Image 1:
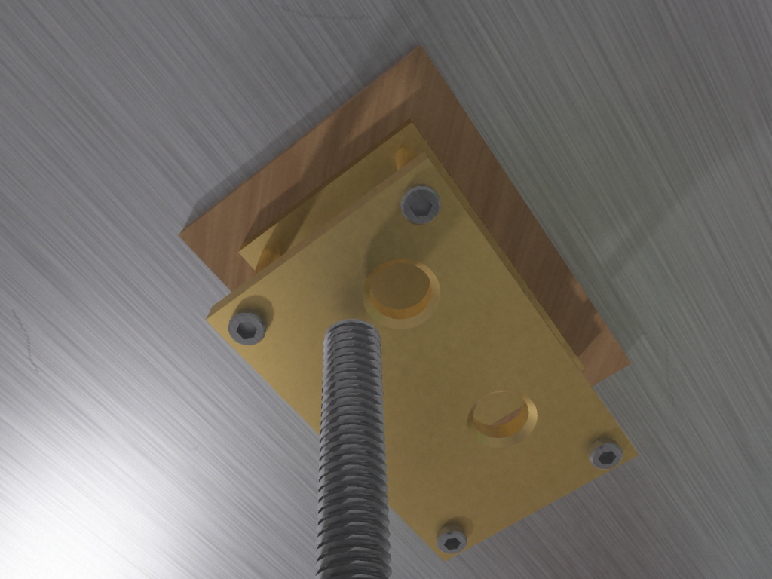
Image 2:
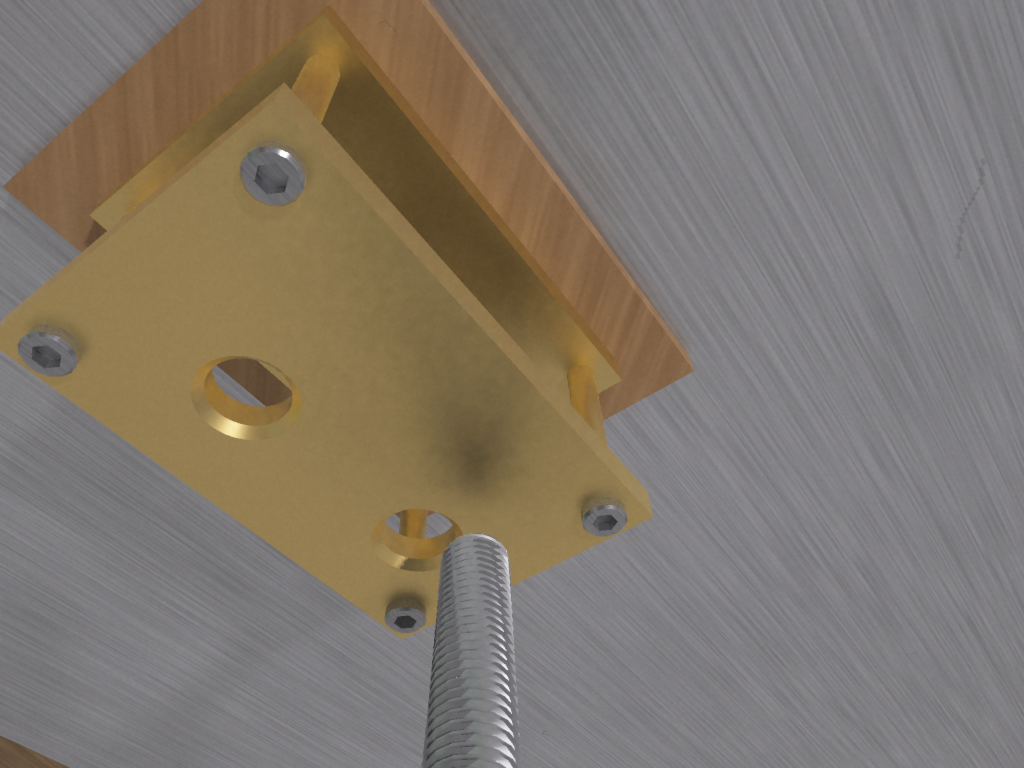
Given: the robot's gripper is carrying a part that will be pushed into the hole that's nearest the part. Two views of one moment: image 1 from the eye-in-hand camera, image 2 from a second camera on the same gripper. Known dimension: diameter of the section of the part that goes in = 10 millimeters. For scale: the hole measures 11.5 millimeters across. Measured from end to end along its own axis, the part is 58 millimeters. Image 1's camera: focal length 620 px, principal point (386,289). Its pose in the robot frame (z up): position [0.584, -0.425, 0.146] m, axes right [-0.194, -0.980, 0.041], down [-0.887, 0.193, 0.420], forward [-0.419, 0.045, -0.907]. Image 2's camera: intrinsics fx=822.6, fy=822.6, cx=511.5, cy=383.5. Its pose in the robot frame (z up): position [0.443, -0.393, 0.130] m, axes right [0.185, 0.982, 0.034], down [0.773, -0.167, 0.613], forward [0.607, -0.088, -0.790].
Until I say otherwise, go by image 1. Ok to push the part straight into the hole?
No. Swing the part's rear end 19° to the near side, pivoting on its tip. Move the part 9.1 mm right and 3.7 mm to the near side. Then guide it straight in.
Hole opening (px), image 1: (401,295)
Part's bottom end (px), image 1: (352,336)
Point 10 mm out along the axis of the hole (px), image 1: (405,320)
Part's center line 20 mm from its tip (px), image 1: (352,436)
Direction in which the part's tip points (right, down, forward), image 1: [-0.04, -0.69, 0.72]
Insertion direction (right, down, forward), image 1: [-0.04, -0.42, 0.91]
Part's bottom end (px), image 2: (475,561)
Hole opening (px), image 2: (417,541)
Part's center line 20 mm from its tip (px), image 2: (473,649)
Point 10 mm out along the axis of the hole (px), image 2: (413,594)
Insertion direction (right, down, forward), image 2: [-0.03, -0.61, 0.79]
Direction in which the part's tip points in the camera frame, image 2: [-0.03, -0.32, 0.95]
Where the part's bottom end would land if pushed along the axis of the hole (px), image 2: (475,521)
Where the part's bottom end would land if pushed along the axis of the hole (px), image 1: (352,316)
